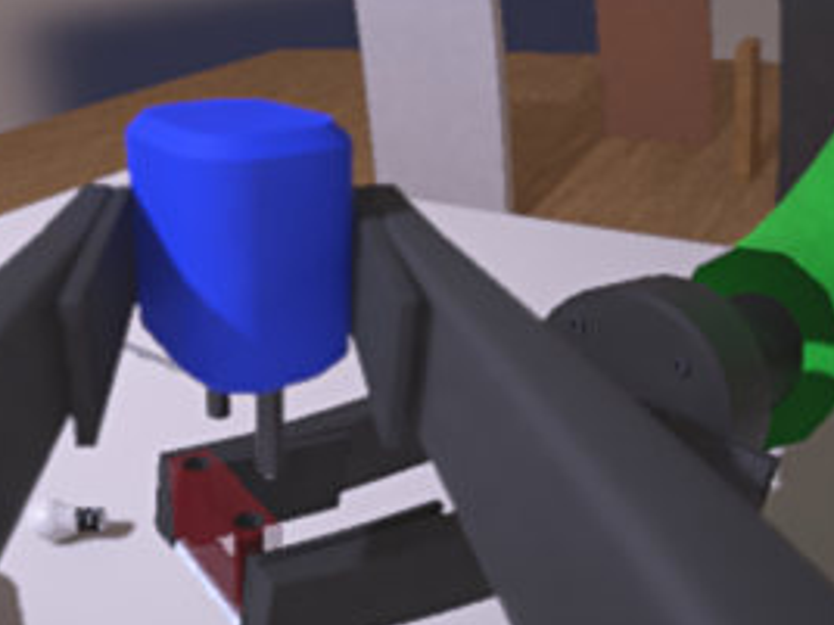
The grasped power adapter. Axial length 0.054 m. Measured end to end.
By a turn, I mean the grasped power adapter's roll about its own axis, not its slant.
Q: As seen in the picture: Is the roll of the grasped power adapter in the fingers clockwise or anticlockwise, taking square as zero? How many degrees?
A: 26 degrees anticlockwise
